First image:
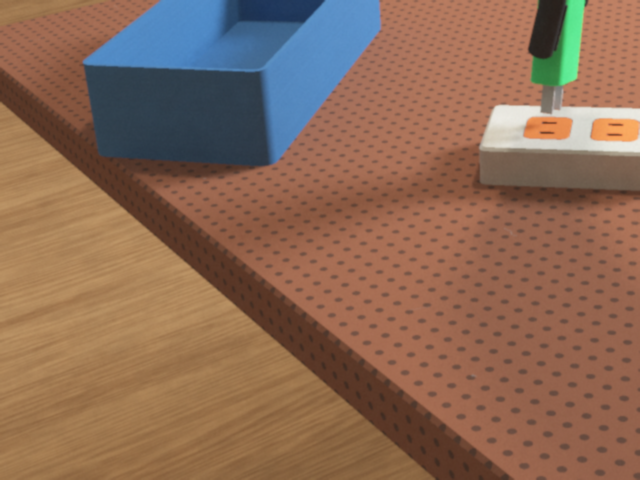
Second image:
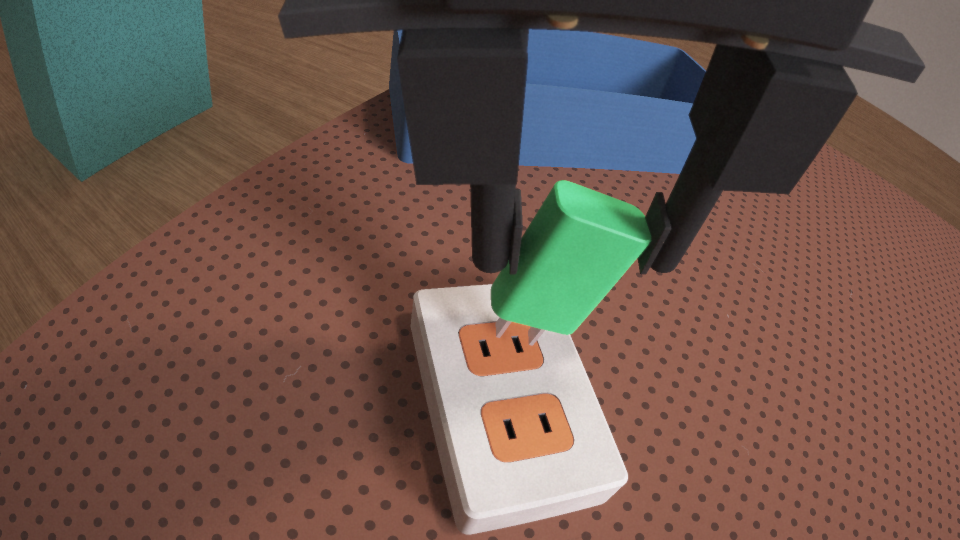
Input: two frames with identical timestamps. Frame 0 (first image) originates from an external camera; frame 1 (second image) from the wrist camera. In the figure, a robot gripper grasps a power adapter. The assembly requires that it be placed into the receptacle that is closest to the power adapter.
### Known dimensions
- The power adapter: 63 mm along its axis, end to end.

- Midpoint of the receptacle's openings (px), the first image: [548, 127]
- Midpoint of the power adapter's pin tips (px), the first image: [550, 111]
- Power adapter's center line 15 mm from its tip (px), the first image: [553, 82]
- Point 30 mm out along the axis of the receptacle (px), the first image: [548, 72]
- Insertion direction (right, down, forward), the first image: [0.07, 0.88, 0.46]
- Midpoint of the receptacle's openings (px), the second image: [501, 346]
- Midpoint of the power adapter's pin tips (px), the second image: [513, 334]
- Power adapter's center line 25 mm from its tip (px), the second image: [545, 292]
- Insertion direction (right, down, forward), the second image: [-0.16, 0.69, 0.71]
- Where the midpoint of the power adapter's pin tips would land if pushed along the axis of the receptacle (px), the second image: [509, 347]
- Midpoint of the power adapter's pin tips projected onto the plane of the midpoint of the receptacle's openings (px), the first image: [550, 125]
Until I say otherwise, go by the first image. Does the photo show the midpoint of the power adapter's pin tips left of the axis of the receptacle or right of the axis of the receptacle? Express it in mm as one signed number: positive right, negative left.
+1
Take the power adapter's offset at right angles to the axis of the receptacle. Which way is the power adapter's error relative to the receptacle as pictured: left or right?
Right
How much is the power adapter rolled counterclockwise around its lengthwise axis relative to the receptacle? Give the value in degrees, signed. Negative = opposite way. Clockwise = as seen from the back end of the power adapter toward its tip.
-14
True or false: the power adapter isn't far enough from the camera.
False
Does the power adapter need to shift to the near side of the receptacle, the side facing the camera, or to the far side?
near
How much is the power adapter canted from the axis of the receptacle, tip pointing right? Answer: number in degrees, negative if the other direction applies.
-5
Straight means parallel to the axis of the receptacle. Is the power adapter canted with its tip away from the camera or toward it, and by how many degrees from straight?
Tip toward the camera, 11°
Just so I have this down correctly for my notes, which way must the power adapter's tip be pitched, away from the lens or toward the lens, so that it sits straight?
Away
